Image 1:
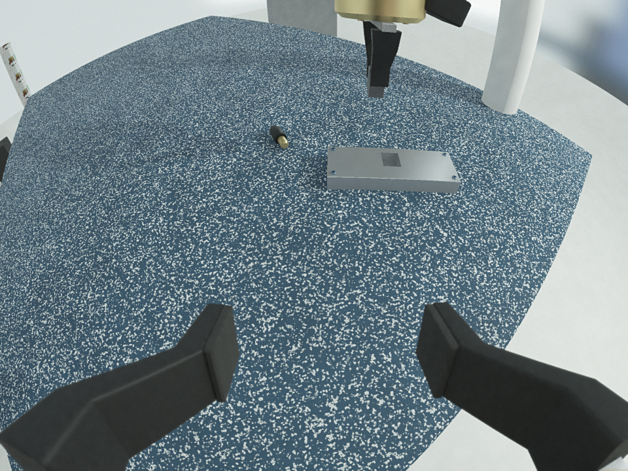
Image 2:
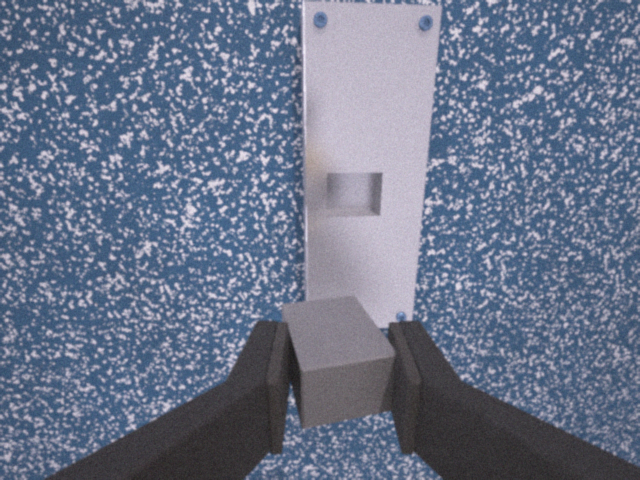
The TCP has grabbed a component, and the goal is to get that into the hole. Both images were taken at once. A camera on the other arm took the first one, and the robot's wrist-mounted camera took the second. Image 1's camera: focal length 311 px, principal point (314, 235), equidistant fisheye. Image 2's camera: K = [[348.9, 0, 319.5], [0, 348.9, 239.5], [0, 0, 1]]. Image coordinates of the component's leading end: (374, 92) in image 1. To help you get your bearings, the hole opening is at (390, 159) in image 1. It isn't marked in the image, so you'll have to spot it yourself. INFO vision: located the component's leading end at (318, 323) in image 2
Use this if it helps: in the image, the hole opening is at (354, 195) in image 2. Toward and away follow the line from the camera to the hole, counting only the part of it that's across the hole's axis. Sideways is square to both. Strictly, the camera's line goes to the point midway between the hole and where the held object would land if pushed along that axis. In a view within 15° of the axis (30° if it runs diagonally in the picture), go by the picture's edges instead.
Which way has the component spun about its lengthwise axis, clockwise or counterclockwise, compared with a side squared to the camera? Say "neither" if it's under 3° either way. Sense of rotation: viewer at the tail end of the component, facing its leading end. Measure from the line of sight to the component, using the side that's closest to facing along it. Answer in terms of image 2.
clockwise
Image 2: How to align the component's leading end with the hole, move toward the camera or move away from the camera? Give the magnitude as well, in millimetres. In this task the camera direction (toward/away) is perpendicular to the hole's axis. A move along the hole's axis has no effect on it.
toward, 7.7 mm
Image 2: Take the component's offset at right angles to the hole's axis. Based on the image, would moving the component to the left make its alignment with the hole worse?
Yes
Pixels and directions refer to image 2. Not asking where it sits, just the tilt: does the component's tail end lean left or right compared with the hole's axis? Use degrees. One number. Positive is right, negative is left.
7
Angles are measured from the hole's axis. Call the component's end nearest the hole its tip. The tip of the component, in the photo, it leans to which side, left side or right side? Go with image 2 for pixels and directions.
left
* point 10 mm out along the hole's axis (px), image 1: (392, 150)
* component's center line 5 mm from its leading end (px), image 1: (375, 88)
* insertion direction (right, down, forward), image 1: [0.03, 0.63, 0.78]
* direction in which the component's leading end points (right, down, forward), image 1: [0.03, 0.52, 0.86]
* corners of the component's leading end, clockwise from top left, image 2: (281, 303), (353, 294), (352, 341), (283, 351)
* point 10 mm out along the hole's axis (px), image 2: (360, 200)
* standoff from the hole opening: 58.7 mm
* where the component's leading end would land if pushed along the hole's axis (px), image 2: (302, 242)
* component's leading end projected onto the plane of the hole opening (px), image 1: (369, 146)
